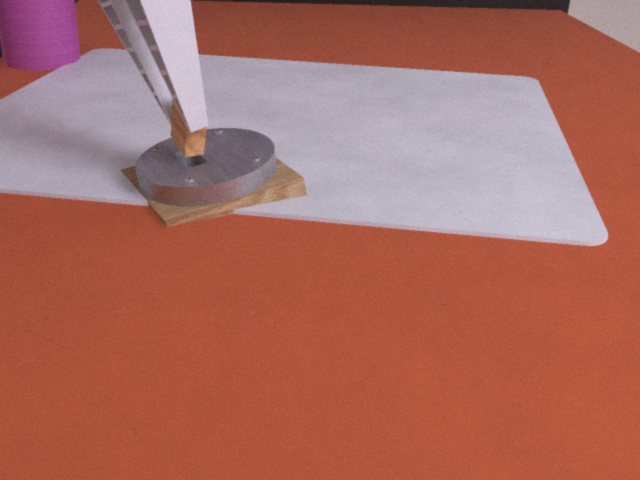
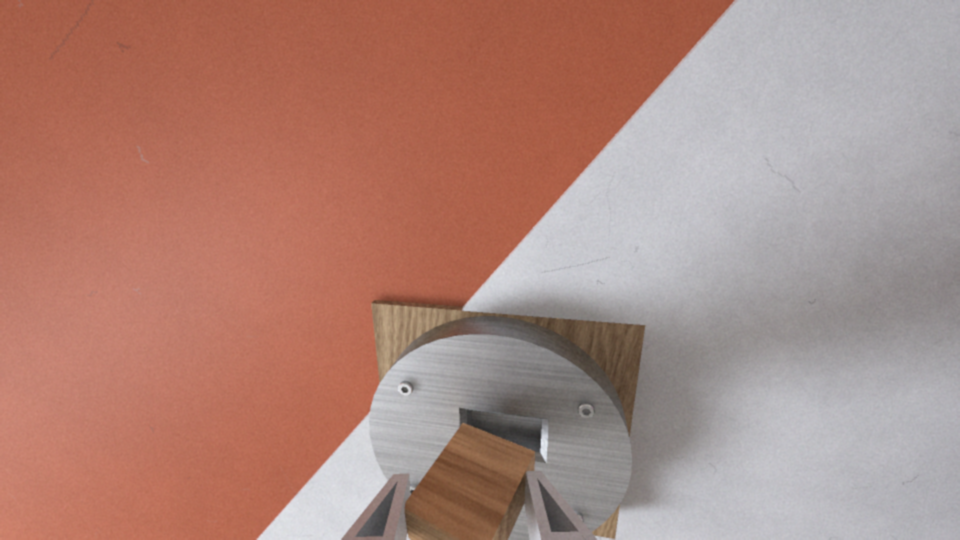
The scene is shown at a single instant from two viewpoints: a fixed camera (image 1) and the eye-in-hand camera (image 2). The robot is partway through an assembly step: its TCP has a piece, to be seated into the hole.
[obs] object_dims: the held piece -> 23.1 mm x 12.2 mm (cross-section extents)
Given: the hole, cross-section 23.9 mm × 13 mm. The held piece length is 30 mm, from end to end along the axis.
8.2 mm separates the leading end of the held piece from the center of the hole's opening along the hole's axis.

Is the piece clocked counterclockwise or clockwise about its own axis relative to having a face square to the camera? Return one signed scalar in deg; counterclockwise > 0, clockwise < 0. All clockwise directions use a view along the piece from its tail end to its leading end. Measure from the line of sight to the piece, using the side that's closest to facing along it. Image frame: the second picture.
21
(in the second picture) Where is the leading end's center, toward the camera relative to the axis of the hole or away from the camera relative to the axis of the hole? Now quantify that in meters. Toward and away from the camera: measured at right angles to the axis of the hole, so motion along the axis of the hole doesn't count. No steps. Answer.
toward, 0.002 m
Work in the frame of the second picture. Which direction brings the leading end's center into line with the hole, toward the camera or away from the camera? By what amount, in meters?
away, 0.002 m
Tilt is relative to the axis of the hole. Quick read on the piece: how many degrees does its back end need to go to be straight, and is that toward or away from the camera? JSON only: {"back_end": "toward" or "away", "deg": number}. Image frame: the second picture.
{"back_end": "toward", "deg": 11}
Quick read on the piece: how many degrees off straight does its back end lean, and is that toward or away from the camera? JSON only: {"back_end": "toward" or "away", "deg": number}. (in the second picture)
{"back_end": "away", "deg": 11}
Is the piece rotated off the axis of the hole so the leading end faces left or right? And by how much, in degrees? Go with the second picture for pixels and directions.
right, 16°
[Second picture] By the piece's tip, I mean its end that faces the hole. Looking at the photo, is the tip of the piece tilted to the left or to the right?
To the right.
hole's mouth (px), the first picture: x=192, y=156
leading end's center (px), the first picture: x=187, y=145
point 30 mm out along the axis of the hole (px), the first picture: x=183, y=110
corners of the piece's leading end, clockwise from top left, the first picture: x=171, y=136, x=188, y=133, x=202, y=154, x=185, y=157
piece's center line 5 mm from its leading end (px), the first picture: x=187, y=138
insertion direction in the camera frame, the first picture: [0.09, 0.86, 0.51]
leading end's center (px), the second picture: x=498, y=450
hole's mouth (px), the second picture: x=502, y=435
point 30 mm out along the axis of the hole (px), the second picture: x=484, y=521
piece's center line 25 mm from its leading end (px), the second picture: x=453, y=527
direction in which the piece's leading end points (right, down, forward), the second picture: [0.48, -0.41, 0.78]
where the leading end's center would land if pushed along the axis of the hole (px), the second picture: x=502, y=430
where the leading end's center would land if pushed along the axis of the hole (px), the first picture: x=189, y=157
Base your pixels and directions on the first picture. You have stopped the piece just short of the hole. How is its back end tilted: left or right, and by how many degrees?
Right, 12°
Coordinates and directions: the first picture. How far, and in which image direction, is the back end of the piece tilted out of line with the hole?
12° to the right
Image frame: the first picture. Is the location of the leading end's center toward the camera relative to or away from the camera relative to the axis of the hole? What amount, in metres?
toward, 0.001 m
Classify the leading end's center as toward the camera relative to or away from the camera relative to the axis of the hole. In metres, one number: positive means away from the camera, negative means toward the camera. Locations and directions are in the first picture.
-0.001
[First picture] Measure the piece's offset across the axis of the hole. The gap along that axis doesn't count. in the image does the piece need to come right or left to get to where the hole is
right
